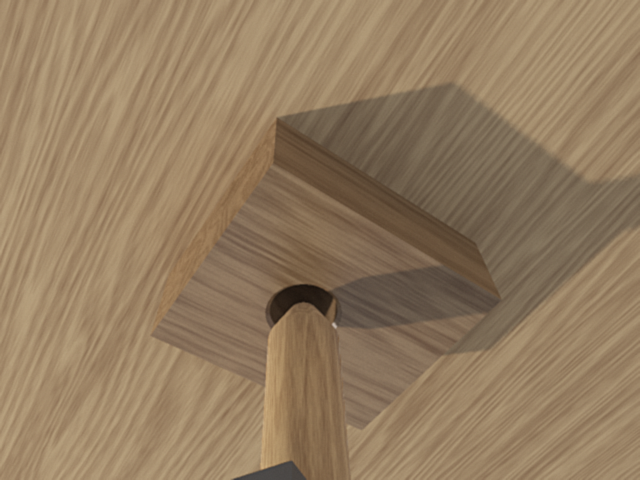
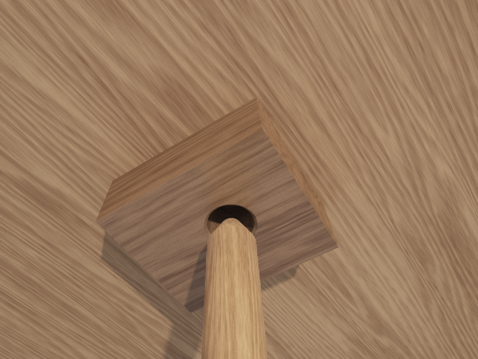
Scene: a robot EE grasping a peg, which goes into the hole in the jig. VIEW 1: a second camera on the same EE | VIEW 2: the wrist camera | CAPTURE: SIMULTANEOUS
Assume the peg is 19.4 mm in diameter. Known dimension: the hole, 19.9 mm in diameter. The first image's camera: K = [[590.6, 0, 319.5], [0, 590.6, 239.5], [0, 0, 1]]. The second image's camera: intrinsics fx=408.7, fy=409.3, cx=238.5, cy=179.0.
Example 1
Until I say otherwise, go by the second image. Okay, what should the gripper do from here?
It's lined up and straight, so push it straight in.
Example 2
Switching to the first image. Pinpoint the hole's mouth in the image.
[303, 313]
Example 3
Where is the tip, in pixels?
[303, 313]
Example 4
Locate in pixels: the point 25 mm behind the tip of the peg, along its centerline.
[304, 377]
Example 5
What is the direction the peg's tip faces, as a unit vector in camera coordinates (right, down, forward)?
[-0.03, -0.54, 0.84]
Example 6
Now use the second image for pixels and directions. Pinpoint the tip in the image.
[231, 225]
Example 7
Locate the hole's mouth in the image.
[230, 225]
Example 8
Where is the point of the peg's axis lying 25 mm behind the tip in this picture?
[232, 269]
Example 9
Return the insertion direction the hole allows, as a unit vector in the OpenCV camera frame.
[-0.03, -0.54, 0.84]
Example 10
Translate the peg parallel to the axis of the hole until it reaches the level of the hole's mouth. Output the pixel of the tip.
[231, 225]
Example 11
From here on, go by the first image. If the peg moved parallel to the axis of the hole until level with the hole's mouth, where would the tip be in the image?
[303, 313]
